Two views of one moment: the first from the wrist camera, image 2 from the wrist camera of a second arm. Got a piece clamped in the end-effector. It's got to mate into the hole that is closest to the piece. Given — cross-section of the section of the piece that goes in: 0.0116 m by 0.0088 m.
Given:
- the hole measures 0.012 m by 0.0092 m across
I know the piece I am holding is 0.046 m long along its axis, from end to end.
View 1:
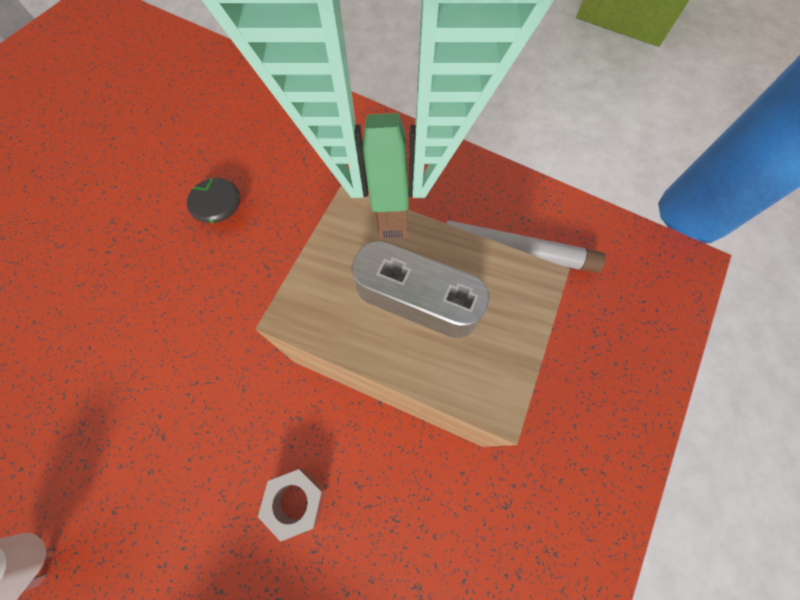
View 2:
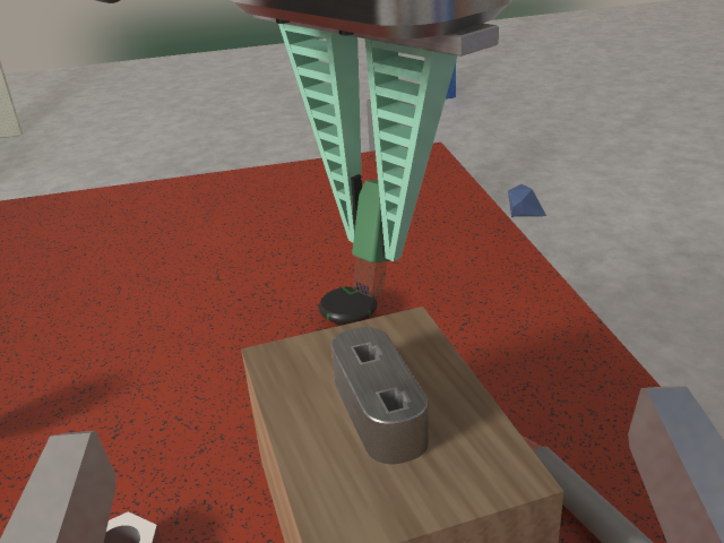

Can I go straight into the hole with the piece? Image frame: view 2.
Not yet. Tilt the piece's upper end 11 deg left and 14 deg toward the camera, pivoting on its tip. Turn it 23 deg clockwise, as seen from its upper end. Move the piece 3 mm left and 2 mm toward the camera. Then guide it straight in.
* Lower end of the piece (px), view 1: (393, 232)
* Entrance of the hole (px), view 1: (393, 272)
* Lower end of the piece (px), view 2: (367, 292)
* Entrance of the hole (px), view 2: (365, 353)
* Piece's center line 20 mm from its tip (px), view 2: (373, 245)
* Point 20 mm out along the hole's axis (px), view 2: (362, 314)
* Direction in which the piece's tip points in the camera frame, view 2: [-0.12, 0.95, 0.28]
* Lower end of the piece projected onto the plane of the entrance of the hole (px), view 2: (371, 350)
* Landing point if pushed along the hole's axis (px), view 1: (394, 265)
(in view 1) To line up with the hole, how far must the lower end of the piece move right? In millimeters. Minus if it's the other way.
0
